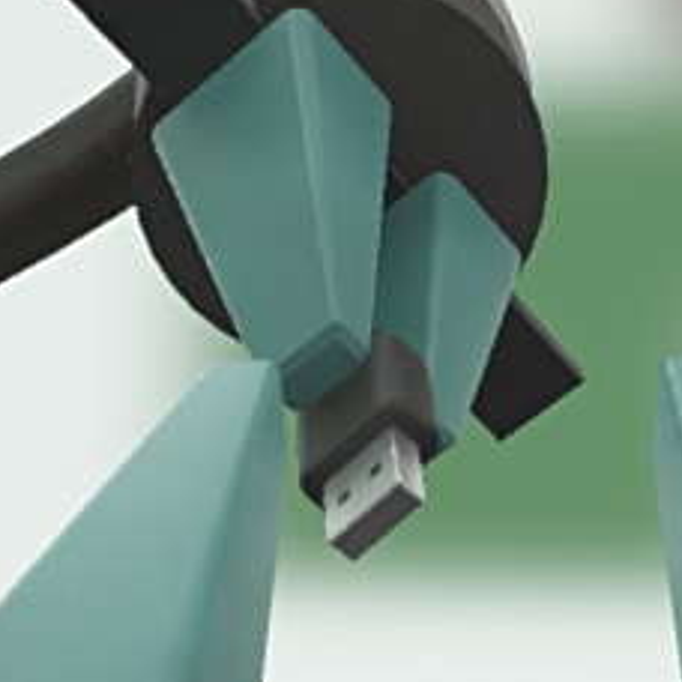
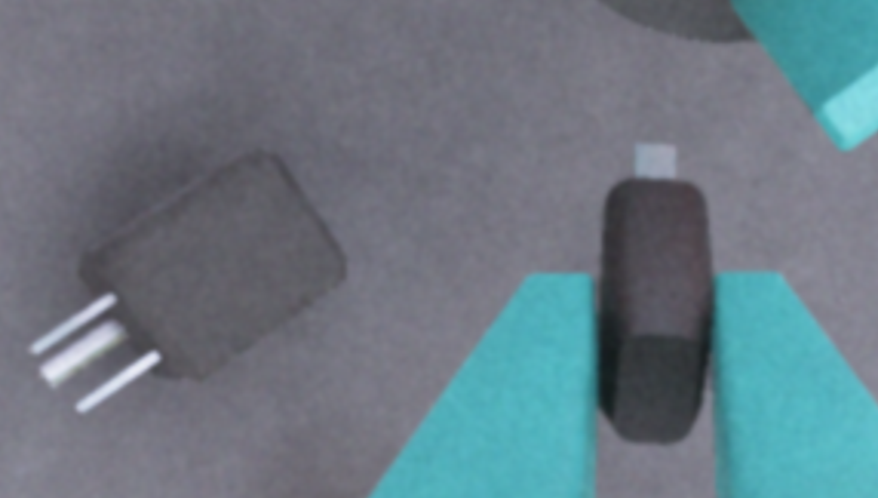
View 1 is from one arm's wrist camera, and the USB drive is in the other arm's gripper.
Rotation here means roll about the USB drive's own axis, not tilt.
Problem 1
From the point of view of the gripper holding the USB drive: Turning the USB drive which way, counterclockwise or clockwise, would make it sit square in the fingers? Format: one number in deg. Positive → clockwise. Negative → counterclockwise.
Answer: -5

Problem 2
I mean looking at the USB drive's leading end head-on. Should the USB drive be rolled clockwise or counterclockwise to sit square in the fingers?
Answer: Clockwise

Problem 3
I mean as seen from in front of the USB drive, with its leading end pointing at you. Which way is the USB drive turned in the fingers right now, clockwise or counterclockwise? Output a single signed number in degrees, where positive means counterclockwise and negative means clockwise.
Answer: 5
